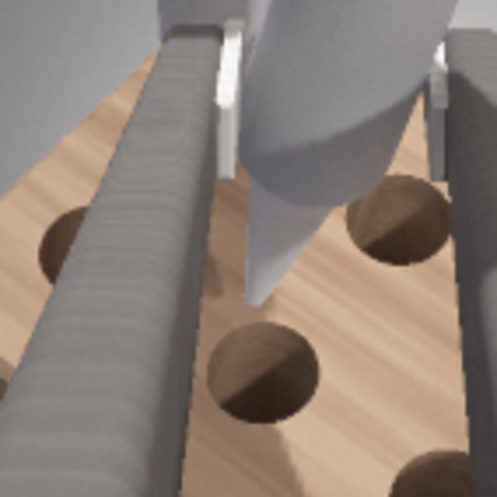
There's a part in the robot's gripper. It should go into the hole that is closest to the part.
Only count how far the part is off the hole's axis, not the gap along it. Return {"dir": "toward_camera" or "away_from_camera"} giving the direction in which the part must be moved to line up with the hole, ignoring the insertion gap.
{"dir": "toward_camera"}

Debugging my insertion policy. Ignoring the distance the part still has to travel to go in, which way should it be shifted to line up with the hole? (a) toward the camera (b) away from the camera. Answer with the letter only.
a

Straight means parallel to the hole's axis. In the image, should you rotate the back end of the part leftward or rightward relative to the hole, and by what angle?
Leftward, 11°

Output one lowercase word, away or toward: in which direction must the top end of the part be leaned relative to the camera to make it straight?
away

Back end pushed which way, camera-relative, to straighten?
Away from the camera.

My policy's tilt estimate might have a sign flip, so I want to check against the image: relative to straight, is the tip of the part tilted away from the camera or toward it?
The tip is tilted away from the camera.
